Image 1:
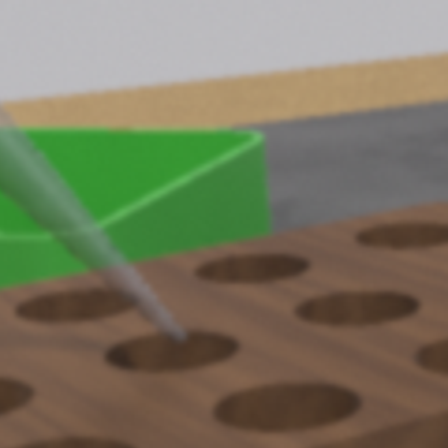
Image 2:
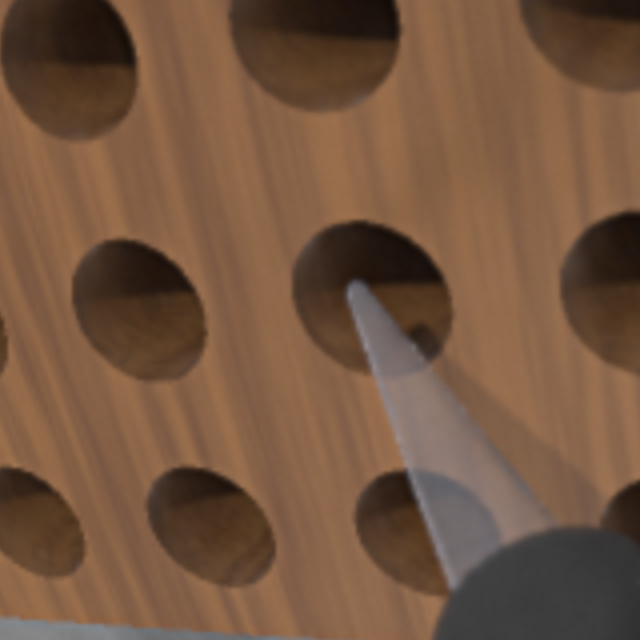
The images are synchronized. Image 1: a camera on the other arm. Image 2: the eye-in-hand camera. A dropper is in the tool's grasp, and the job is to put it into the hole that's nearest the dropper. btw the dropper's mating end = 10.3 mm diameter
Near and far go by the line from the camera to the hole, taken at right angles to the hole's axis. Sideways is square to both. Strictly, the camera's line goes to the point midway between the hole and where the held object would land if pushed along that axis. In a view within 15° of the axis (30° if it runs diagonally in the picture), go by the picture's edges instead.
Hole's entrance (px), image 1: x=172, y=350
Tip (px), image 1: x=178, y=338
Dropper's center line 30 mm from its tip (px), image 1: x=19, y=170
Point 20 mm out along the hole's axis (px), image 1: x=155, y=199
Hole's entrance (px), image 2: x=370, y=301
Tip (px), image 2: x=357, y=291
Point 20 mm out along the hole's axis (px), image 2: x=286, y=403
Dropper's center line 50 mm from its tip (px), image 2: x=519, y=579
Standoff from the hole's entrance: 2.2 mm
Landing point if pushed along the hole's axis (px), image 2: x=365, y=281
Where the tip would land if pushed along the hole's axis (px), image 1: x=180, y=354

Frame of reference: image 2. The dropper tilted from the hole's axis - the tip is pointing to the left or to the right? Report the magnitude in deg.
Left, 26°

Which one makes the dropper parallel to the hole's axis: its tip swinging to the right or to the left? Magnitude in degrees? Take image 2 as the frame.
Right, 26°

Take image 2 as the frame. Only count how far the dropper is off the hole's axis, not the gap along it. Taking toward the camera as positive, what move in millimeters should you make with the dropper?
-1.5 mm

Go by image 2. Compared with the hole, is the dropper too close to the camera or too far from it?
Too close
